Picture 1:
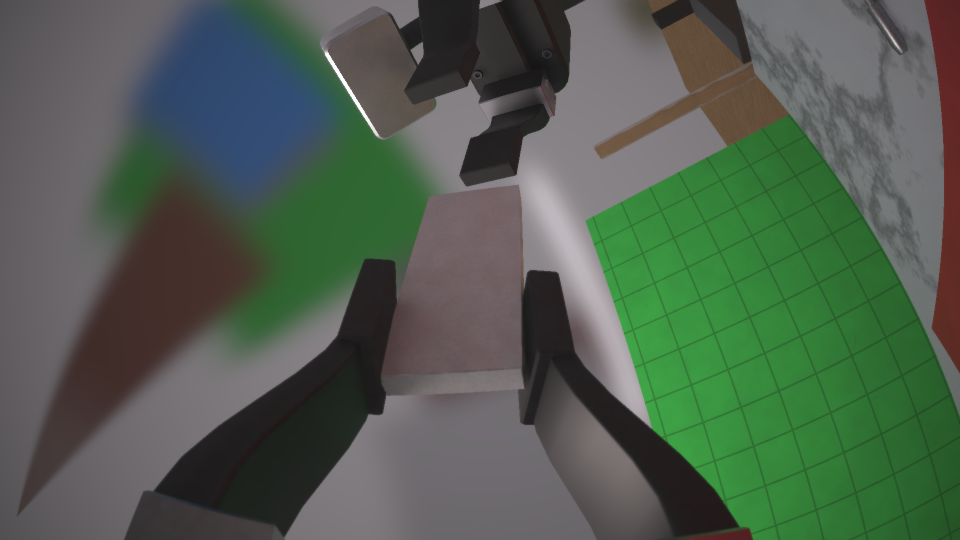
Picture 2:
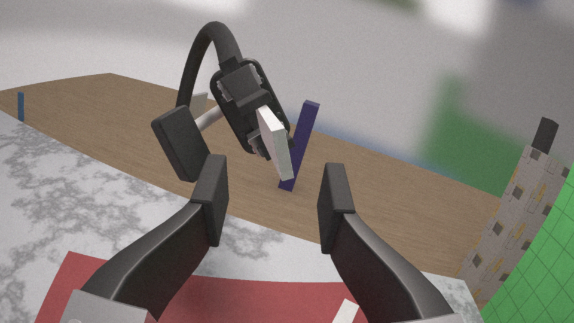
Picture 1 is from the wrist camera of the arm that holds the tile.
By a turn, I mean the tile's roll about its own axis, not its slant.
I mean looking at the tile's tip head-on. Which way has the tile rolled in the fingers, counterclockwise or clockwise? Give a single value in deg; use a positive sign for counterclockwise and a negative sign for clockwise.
-15
